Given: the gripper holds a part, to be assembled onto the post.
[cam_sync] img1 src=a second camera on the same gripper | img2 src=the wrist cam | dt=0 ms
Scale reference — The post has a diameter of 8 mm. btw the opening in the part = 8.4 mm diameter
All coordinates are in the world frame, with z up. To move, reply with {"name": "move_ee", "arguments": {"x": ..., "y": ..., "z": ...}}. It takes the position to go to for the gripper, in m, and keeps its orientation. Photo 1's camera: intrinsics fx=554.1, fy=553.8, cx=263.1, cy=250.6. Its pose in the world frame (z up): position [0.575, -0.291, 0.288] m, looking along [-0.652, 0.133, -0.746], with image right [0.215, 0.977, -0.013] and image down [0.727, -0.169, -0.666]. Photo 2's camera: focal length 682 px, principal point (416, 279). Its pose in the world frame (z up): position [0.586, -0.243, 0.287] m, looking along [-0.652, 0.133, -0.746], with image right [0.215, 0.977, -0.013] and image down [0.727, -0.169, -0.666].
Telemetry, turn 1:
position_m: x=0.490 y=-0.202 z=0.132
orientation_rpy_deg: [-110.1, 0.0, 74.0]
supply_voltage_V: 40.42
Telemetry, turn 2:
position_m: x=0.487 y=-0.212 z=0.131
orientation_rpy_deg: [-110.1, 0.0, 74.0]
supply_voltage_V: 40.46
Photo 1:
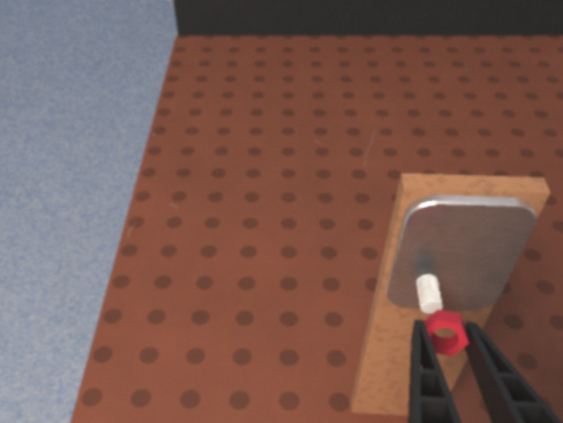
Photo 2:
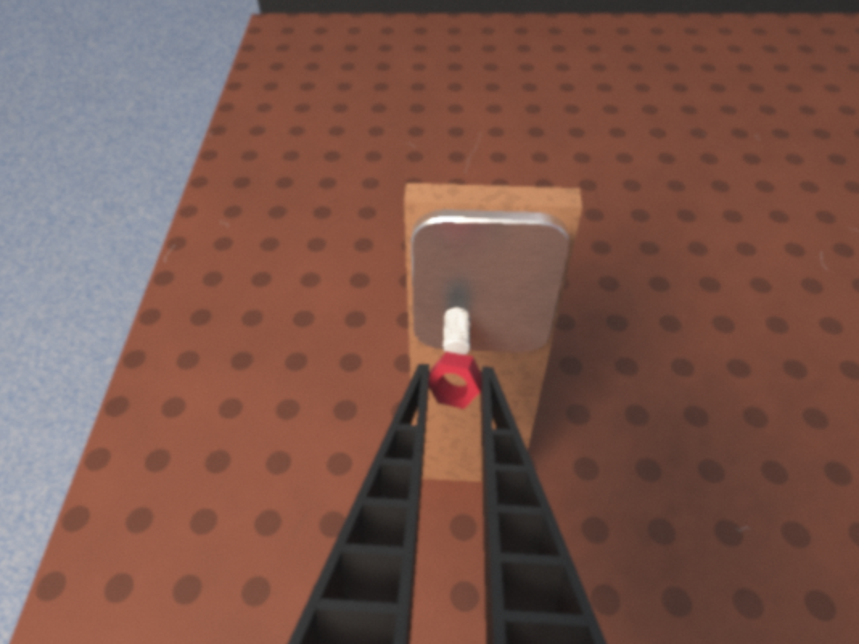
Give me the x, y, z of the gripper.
x=0.487 y=-0.212 z=0.131
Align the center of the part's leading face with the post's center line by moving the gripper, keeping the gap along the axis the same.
{"name": "move_ee", "arguments": {"x": 0.487, "y": -0.212, "z": 0.122}}
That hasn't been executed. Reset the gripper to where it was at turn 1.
{"name": "move_ee", "arguments": {"x": 0.490, "y": -0.202, "z": 0.132}}
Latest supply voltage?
40.46 V
